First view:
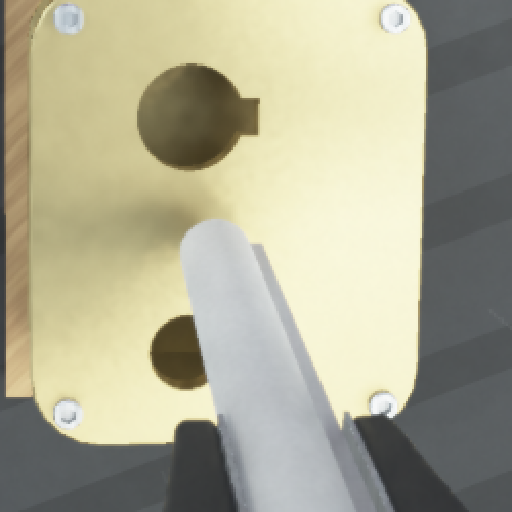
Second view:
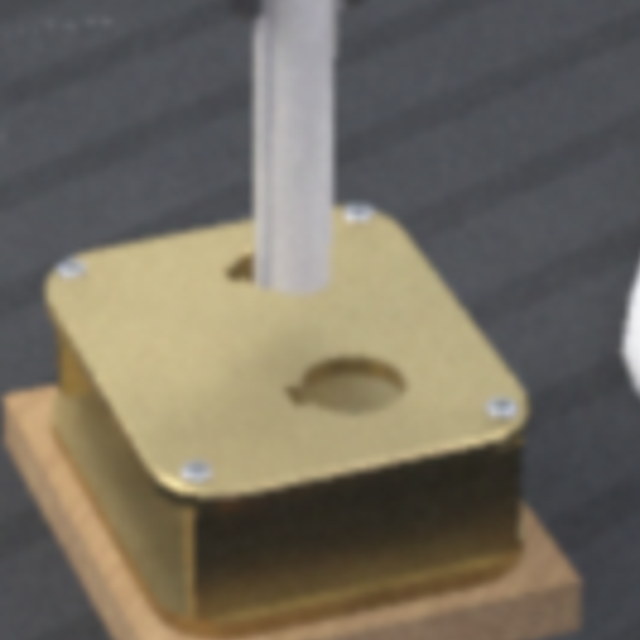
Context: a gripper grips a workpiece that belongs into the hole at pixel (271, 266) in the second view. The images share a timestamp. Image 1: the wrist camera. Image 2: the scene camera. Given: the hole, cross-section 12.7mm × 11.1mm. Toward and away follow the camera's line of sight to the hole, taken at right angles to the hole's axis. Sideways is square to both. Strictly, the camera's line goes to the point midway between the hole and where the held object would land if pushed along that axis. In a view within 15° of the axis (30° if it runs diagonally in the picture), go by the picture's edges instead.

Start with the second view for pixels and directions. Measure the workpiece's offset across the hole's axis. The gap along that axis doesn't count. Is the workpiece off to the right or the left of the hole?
It's off to the right.
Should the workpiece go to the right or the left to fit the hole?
It should go to the left.
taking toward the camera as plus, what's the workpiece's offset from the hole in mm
+17 mm
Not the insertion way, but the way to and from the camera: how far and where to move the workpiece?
17 mm farther from the camera
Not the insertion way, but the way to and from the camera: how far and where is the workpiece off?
17 mm too close to the camera
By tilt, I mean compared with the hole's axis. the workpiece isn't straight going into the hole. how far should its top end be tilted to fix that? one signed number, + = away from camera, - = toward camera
-8.3°
